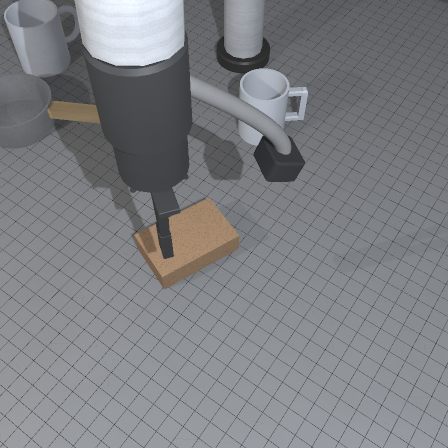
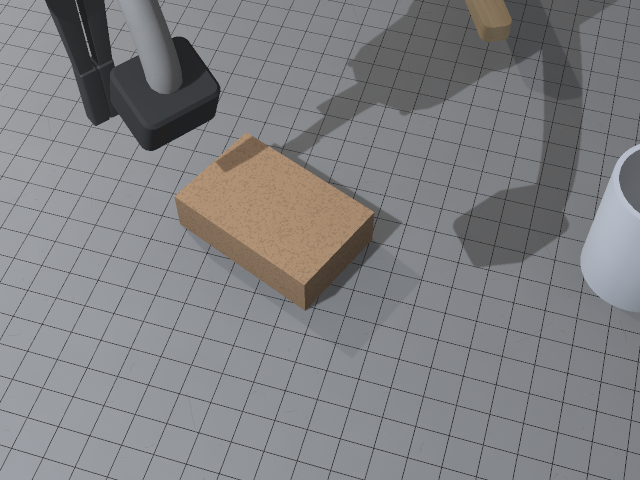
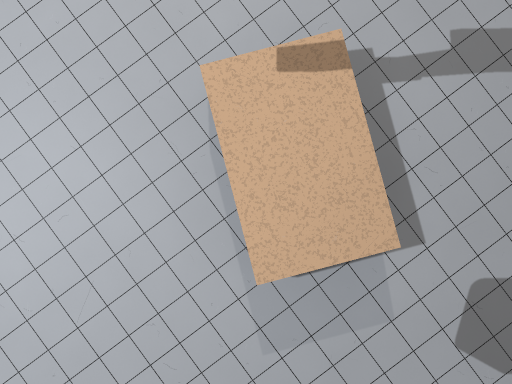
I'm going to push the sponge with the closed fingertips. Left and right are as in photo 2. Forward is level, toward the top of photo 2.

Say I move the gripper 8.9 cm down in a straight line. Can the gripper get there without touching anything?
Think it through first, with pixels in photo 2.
Path of the gripper's tip: [106, 113] to [132, 211]
Height above the table: 13.4 cm to 4.5 cm
Nothing is in the way.
Answer: Yes.
